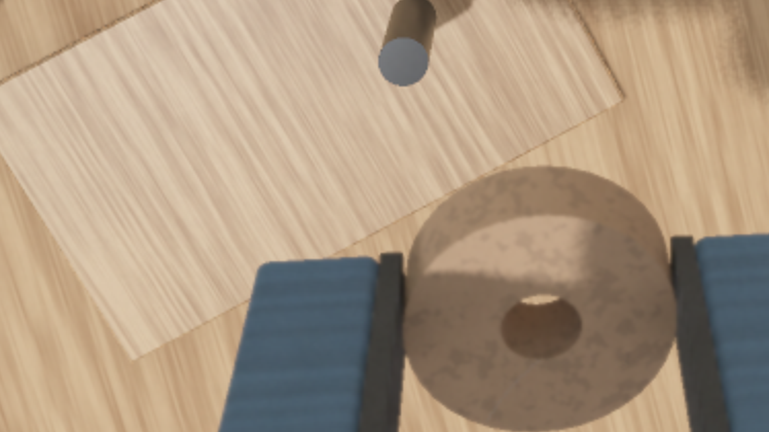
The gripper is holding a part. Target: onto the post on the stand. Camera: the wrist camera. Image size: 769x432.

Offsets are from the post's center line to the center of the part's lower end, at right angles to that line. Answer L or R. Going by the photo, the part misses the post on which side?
R

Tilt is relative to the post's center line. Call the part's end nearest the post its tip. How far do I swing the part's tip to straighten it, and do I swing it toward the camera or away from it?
16°, away from the camera

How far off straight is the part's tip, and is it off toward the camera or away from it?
16°, toward the camera
